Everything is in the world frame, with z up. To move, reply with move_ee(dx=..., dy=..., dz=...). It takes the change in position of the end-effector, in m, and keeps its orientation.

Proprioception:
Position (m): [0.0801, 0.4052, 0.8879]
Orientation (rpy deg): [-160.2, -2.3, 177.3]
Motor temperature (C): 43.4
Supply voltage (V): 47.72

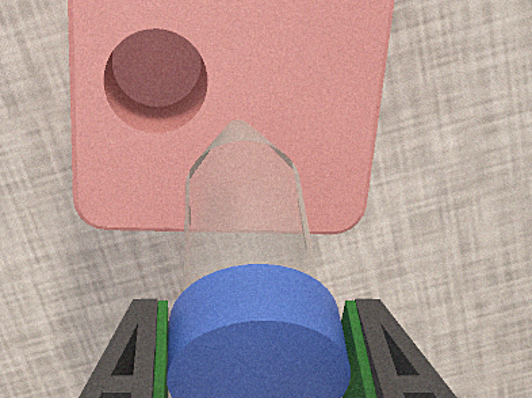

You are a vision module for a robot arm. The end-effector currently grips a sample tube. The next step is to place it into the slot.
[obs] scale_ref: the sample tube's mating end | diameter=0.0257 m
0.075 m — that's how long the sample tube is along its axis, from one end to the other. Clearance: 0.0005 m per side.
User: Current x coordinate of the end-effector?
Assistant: 0.0801 m
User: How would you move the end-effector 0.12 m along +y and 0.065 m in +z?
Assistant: move_ee(dx=0.0000, dy=0.1200, dz=0.0650)
